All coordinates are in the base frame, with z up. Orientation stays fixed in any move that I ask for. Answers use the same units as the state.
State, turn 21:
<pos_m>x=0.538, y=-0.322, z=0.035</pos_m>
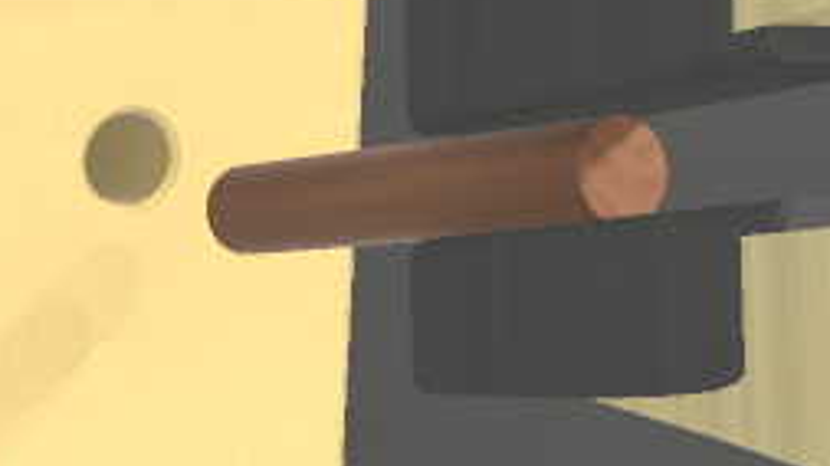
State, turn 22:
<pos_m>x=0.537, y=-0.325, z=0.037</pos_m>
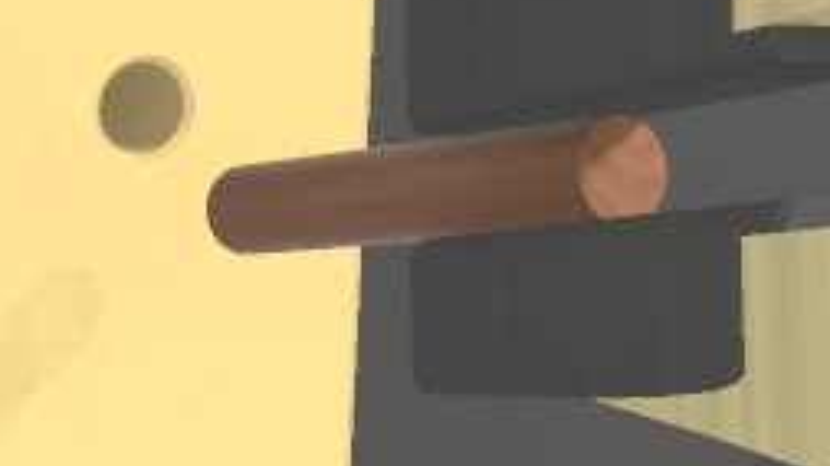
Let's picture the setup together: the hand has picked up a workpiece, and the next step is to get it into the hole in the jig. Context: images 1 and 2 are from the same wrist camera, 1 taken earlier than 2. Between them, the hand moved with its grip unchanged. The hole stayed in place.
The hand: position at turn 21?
x=0.538, y=-0.322, z=0.035
